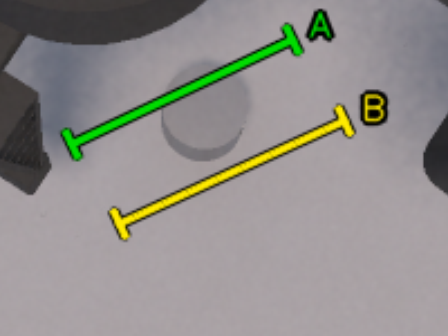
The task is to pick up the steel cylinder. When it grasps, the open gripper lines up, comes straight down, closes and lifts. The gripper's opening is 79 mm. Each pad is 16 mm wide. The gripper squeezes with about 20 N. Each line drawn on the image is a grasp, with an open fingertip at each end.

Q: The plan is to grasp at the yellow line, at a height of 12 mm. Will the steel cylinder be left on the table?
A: Yes
